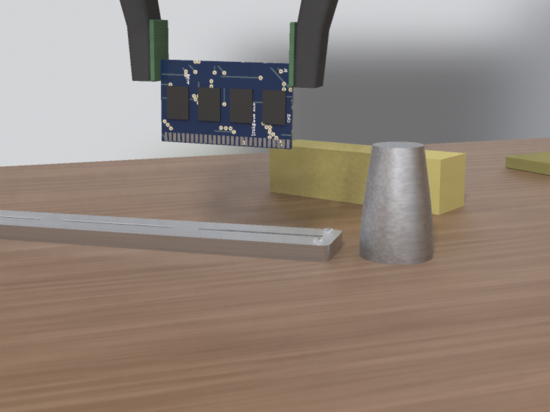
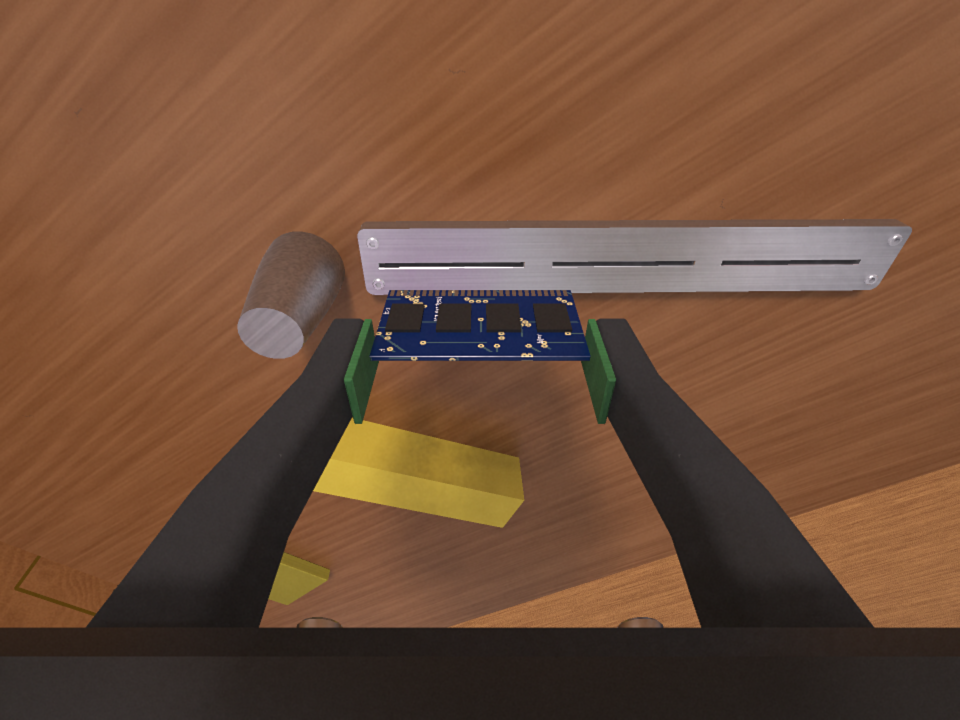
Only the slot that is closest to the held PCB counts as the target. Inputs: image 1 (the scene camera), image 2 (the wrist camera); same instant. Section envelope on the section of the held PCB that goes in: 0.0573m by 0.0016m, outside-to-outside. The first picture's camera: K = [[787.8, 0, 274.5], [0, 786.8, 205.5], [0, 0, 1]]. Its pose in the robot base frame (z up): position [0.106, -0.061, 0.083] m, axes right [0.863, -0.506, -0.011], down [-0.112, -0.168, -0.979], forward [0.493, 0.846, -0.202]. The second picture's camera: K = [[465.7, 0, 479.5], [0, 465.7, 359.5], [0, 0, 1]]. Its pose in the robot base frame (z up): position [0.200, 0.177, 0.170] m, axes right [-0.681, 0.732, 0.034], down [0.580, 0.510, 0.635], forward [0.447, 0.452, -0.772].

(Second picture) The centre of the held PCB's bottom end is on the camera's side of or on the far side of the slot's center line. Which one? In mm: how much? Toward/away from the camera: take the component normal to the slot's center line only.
camera's side, 12 mm

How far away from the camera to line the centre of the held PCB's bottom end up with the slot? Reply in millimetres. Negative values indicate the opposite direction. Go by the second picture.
+12

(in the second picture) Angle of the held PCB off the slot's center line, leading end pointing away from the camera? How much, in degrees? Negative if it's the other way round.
+1

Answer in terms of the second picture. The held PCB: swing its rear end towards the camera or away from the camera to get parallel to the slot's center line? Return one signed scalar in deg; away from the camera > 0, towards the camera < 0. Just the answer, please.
+1

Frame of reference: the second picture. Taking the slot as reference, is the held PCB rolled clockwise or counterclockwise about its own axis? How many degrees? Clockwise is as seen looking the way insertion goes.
counterclockwise, 1°
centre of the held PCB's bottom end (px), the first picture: (225, 145)
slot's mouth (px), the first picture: (257, 232)
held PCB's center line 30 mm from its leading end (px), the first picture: (225, 72)
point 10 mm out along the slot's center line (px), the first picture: (257, 210)
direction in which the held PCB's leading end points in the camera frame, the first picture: [-0.02, 0.97, 0.23]
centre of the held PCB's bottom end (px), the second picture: (479, 291)
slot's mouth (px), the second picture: (451, 265)
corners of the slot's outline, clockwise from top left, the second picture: (379, 263), (523, 262), (522, 267), (380, 268)
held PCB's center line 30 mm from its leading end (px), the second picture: (479, 348)
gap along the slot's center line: 40 mm
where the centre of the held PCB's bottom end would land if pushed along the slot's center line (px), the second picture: (476, 237)
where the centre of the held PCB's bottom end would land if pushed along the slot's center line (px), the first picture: (227, 237)
